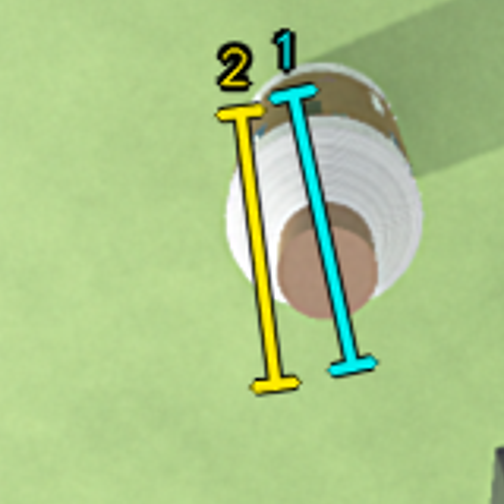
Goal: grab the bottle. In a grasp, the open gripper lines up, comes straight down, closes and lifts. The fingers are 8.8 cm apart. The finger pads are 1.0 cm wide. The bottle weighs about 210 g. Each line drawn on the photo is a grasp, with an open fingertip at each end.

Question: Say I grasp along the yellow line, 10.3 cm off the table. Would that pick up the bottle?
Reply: No
